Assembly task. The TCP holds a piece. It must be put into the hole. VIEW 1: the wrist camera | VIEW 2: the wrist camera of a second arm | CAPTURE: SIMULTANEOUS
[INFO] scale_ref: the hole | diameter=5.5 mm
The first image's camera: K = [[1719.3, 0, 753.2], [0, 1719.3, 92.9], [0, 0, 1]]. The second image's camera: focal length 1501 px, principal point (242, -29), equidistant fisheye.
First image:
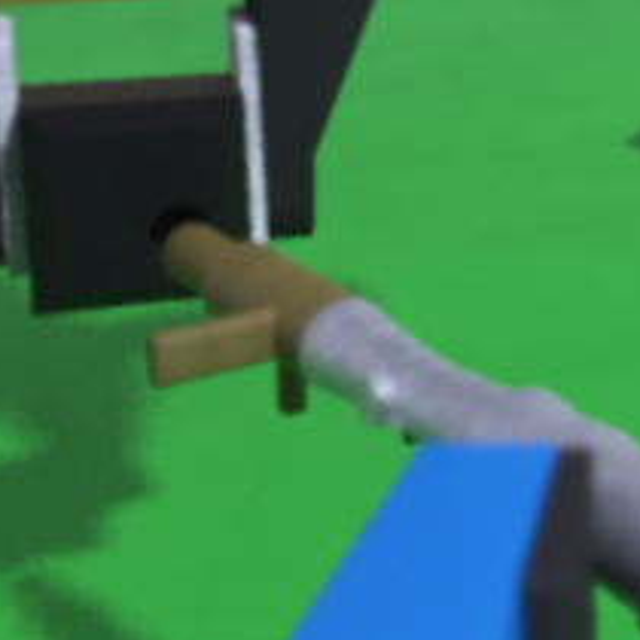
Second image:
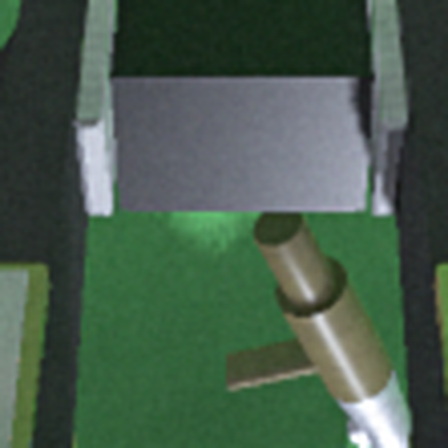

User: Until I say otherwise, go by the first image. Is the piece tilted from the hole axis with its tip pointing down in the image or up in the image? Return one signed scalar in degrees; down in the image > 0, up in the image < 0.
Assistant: -5
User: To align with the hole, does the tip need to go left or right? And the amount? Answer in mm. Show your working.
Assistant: Tip at (190, 251), hole at (181, 234)
Gap along the axis ≈ 10.6 mm
Pushed straight in, it lands at (180, 222)
Its miss has a component of 0.3 px left
Scale that way ≈ 11.83 px/mm
Offset = 0.3 / 11.83 = 0.0 mm
Answer: 0.0 mm
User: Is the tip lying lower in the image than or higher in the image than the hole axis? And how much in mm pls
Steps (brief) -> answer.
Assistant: Tip at (190, 251), hole at (181, 234)
Gap along the axis ≈ 10.6 mm
Pushed straight in, it lands at (180, 222)
Its miss has a component of 12.3 px up in the image
Scale that way ≈ 10.93 px/mm
Offset = 12.3 / 10.93 = 1.1 mm
Answer: 1.1 mm higher
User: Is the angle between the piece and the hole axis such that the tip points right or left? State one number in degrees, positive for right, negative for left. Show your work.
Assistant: Tip at (190, 251)
50 mm back along its center line: (540, 465)
If it were straight, that would be at (263, 461)
The difference has a component of 287.6 px right
At about 16.89 px/mm, that's 287.6 / 16.89 = 17.0 mm
Its back end leans asin(17.0 / 50) = 20° that way, so its tip points left
Answer: -20
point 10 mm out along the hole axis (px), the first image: (190, 262)
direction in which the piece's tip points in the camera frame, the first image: [-0.67, -0.20, 0.71]
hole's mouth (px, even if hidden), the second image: (279, 128)
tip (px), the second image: (277, 224)
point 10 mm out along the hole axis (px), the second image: (277, 211)
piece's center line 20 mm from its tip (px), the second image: (343, 344)
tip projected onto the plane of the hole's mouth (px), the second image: (279, 137)
